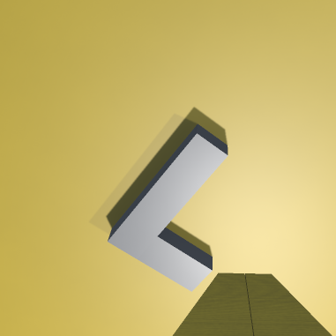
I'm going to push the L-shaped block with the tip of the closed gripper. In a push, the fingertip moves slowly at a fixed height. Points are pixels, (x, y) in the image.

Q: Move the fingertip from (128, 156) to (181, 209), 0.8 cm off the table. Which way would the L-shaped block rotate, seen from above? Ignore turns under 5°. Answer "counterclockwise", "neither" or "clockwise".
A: clockwise
